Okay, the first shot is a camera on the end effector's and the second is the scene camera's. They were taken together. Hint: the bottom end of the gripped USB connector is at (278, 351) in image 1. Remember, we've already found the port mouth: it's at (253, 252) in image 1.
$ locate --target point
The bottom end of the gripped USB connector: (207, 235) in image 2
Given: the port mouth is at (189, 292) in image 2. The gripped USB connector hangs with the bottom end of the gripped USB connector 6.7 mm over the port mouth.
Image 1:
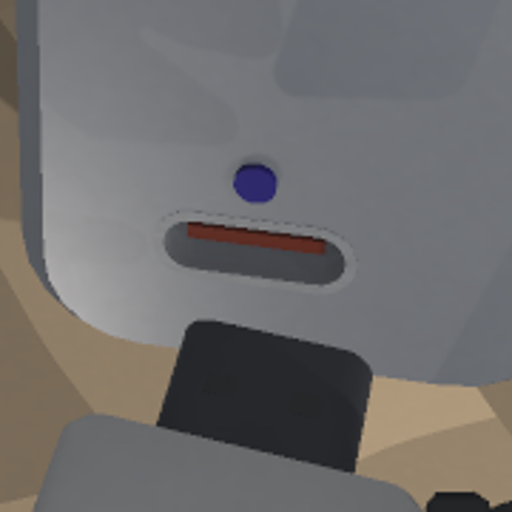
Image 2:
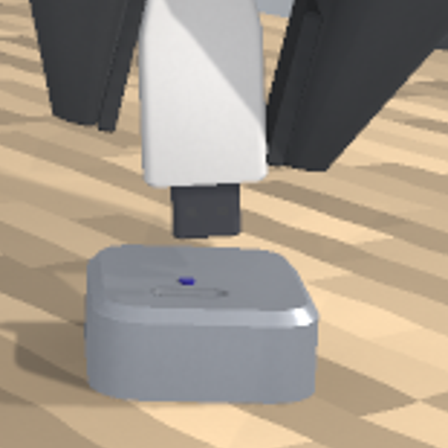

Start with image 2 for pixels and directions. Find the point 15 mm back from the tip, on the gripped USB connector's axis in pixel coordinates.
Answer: (202, 112)
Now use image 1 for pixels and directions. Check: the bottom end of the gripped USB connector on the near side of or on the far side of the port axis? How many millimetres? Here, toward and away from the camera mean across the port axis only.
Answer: Near side, 1 mm
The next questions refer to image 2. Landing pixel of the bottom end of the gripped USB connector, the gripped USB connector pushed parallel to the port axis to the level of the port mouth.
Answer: (204, 290)
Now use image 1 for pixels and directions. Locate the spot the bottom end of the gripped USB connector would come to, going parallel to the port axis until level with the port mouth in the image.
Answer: (294, 238)
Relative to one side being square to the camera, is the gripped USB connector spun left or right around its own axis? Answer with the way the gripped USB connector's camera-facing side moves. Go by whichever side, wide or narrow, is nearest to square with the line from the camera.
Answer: Left
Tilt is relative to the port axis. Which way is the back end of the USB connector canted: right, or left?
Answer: It's canted left.
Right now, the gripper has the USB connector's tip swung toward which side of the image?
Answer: Right
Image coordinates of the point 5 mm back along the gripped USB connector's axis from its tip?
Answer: (253, 451)
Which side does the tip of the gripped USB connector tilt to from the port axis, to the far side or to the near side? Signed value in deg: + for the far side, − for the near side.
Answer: -3.5
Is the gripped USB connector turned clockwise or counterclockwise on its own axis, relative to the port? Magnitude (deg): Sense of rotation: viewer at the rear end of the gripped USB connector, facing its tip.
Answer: Clockwise, 0.6 deg
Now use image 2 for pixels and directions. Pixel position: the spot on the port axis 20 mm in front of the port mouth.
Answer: (198, 127)
